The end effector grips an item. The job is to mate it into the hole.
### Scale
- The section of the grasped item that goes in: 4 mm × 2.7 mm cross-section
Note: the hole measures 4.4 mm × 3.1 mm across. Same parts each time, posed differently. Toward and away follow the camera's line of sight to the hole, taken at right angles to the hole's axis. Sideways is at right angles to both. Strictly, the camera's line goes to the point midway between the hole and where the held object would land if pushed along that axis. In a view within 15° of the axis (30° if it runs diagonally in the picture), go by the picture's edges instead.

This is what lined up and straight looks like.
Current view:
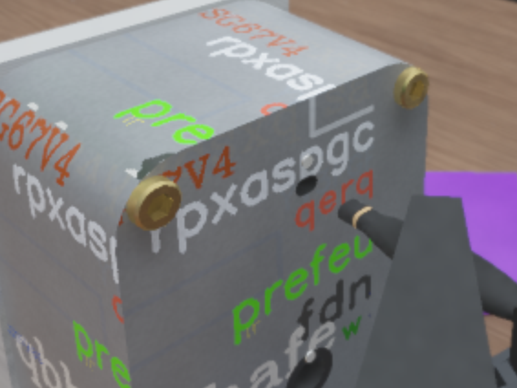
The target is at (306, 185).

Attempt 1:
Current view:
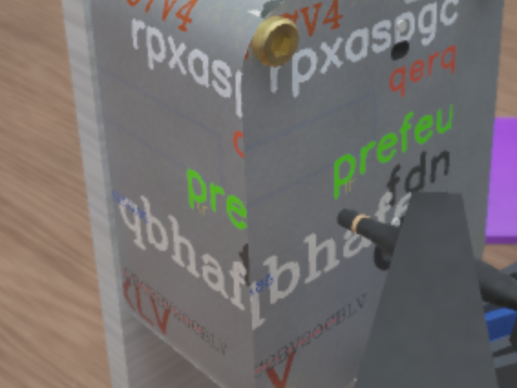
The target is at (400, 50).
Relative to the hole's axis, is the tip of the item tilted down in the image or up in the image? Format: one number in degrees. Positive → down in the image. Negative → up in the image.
4
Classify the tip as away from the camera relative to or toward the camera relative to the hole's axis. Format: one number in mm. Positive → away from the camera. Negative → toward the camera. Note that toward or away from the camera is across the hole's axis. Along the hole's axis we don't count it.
-5.4
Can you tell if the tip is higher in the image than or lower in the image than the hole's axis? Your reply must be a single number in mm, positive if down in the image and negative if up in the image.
26.8
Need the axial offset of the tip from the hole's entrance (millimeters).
9.5 mm

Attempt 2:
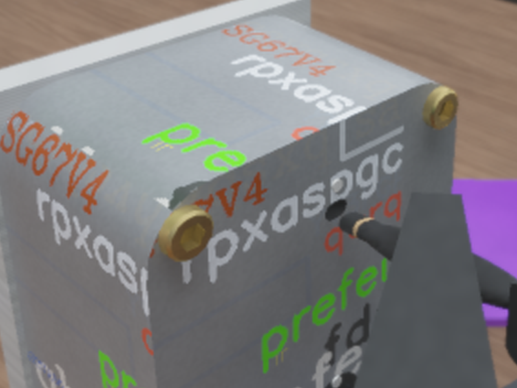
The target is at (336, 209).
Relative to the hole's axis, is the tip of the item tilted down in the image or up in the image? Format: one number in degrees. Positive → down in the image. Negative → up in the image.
4
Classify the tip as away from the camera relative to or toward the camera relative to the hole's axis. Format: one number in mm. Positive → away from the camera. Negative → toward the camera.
1.2
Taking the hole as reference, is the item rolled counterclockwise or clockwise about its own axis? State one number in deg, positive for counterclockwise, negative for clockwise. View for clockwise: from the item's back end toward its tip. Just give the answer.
-10
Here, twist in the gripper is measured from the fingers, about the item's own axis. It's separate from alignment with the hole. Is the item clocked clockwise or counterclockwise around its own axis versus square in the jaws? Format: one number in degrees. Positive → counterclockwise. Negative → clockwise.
-10
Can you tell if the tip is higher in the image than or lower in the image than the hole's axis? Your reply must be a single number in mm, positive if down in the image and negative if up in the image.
0.5
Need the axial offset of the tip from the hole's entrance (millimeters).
2.3 mm

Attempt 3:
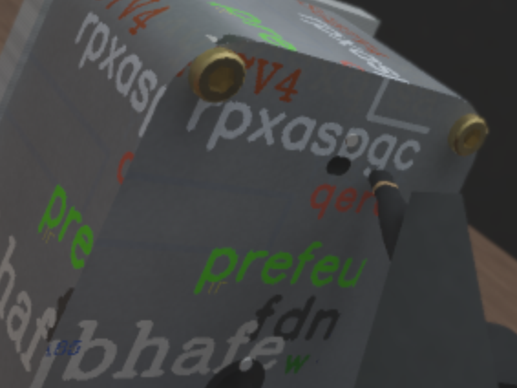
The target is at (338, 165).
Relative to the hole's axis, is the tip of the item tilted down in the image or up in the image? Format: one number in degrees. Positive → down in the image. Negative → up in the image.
-16
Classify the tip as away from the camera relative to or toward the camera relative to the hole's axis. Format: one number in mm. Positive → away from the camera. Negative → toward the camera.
7.5
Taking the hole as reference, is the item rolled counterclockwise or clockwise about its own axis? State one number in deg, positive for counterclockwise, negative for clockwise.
1
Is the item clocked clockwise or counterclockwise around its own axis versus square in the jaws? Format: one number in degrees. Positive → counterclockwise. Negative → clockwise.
-28
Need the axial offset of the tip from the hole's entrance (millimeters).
0.7 mm

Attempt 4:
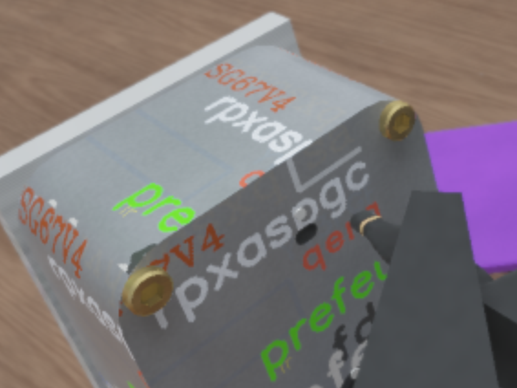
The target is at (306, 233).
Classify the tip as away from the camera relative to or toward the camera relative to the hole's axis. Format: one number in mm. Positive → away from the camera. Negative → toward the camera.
-4.9
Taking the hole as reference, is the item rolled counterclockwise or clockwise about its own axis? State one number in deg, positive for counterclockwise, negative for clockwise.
-14
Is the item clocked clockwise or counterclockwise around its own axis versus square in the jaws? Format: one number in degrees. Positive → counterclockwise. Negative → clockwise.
1
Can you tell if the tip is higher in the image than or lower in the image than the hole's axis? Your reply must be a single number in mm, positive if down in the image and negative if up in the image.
-6.3
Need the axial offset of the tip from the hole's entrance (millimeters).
13.4 mm

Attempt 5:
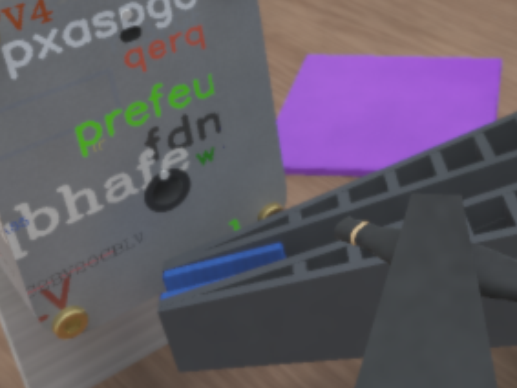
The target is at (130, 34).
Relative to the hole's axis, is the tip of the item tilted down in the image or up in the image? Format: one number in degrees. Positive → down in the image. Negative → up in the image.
17
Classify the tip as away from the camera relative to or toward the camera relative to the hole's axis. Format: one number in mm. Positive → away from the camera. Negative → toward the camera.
4.5
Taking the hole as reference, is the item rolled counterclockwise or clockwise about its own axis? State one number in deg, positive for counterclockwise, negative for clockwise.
-3
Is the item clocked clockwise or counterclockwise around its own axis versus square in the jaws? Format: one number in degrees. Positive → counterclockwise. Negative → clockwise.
3
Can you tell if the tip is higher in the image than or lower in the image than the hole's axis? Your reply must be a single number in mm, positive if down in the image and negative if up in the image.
3.1
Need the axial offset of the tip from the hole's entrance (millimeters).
70.0 mm

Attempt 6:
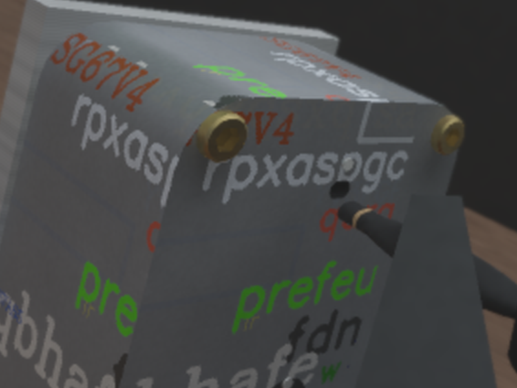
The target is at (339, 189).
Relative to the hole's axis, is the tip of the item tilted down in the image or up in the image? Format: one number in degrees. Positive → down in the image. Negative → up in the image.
1
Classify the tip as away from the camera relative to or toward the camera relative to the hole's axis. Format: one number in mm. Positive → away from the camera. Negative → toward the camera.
-5.6
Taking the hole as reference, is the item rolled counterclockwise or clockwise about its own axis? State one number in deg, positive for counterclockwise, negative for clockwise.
9
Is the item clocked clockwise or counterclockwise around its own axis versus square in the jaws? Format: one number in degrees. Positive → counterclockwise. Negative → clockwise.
-11
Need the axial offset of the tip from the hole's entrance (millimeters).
8.0 mm

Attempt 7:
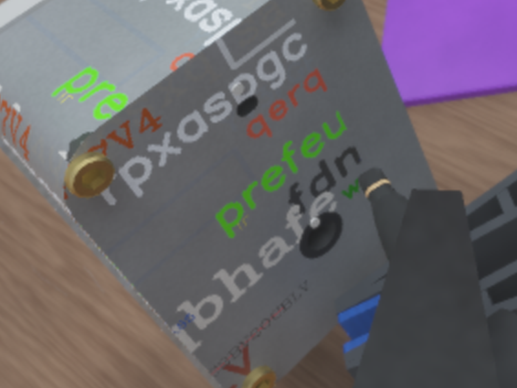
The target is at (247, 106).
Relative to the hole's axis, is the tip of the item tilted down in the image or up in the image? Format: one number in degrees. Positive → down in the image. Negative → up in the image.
-15
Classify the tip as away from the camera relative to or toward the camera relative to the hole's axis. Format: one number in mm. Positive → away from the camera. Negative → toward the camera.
1.2
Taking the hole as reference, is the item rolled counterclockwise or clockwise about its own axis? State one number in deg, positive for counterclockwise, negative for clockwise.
1
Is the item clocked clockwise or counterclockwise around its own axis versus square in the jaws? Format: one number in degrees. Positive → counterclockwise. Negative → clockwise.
24
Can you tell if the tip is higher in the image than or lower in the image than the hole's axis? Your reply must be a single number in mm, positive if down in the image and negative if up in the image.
-2.4
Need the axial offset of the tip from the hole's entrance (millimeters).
29.7 mm
